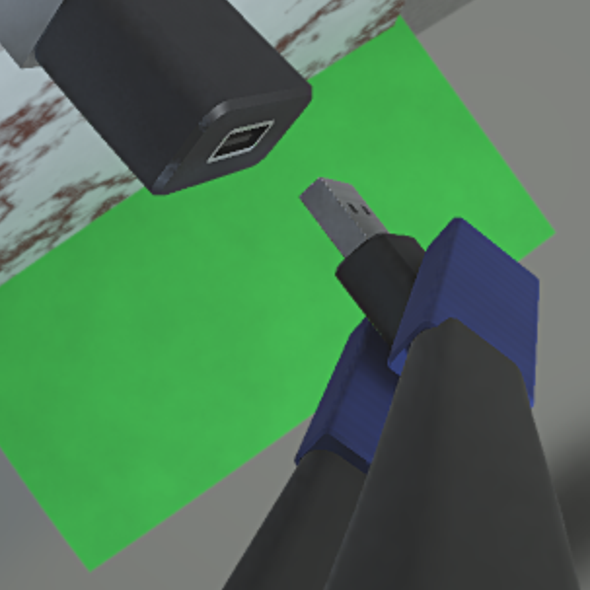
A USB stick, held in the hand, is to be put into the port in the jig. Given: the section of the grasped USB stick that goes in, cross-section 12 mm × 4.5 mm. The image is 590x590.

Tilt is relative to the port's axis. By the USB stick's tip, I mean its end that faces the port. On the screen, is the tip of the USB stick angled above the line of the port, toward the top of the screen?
Yes
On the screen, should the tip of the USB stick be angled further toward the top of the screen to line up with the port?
No
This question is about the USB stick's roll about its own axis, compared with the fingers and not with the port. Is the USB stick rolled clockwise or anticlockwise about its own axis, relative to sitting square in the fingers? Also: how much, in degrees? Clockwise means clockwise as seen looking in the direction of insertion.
clockwise, 11°
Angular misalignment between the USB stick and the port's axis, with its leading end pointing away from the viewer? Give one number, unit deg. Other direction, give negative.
9
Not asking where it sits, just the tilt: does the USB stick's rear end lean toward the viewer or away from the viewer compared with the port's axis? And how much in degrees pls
toward, 9°
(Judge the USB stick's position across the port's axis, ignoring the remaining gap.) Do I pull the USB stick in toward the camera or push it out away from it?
Pull it in toward the camera, 1.8 mm.
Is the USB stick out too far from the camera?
Yes
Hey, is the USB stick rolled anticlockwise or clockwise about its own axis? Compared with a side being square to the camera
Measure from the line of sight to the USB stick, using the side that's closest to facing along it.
anticlockwise
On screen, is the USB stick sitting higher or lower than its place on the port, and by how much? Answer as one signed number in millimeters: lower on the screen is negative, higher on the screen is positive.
+3.8 mm
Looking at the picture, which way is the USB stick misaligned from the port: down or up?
Up
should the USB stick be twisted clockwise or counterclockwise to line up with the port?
counterclockwise
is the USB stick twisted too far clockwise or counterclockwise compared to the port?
clockwise
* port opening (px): (241, 140)
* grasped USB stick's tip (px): (325, 189)
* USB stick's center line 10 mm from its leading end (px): (365, 242)
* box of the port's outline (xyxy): [211, 124, 270, 158]
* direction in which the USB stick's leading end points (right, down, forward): [-0.63, -0.74, 0.23]
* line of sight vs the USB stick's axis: 72°
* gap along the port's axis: 13.6 mm
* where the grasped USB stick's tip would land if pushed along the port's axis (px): (262, 125)
